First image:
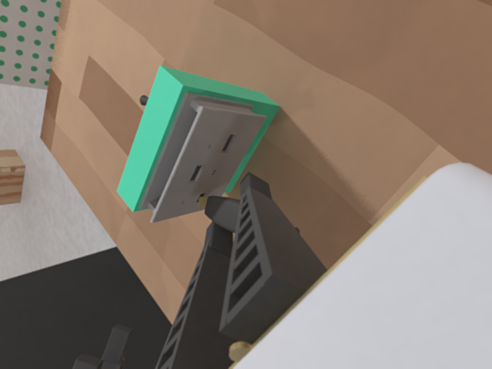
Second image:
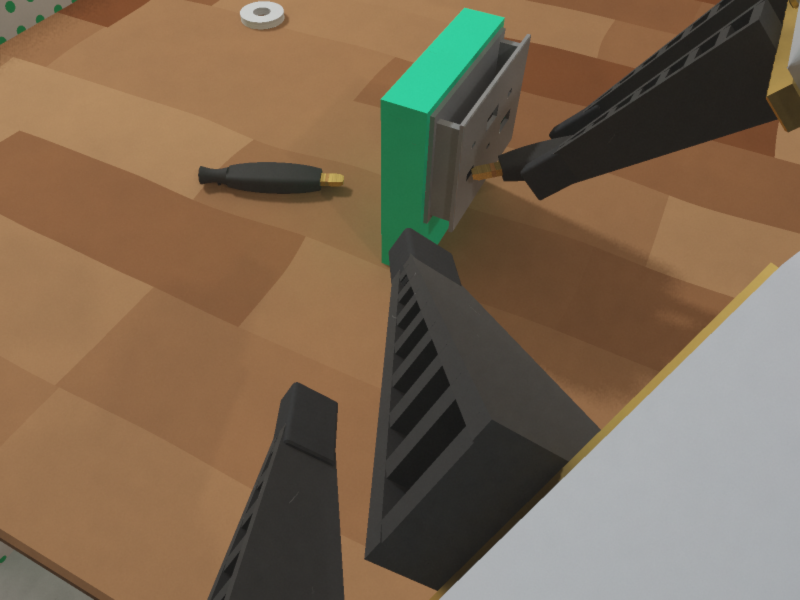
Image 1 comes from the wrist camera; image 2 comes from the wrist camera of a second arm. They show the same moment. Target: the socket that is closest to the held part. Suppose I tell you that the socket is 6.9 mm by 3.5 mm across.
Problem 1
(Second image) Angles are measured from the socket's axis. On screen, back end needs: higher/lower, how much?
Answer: Lower, 29°
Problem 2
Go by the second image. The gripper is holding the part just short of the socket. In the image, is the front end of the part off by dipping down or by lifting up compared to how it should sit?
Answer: down
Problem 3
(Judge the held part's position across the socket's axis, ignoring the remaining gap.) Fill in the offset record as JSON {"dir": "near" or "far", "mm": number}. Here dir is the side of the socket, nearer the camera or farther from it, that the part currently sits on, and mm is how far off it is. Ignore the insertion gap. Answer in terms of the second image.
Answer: {"dir": "near", "mm": 1.8}
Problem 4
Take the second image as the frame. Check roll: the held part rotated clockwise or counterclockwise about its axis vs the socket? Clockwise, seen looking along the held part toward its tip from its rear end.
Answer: Clockwise
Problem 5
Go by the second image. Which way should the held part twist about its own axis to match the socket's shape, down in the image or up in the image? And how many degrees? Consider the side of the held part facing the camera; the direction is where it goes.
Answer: Down, 9°
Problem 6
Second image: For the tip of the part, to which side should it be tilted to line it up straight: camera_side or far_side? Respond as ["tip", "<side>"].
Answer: ["tip", "far_side"]
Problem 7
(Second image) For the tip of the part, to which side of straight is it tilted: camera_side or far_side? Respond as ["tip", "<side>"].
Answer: ["tip", "camera_side"]
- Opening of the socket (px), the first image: [200, 197]
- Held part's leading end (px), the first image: [199, 201]
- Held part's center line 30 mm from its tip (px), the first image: [231, 214]
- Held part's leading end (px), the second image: [472, 174]
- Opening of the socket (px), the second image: [469, 173]
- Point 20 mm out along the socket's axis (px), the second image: [519, 189]
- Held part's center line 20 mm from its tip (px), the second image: [524, 163]
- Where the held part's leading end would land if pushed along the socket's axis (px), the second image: [468, 173]
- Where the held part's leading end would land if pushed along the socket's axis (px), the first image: [198, 199]
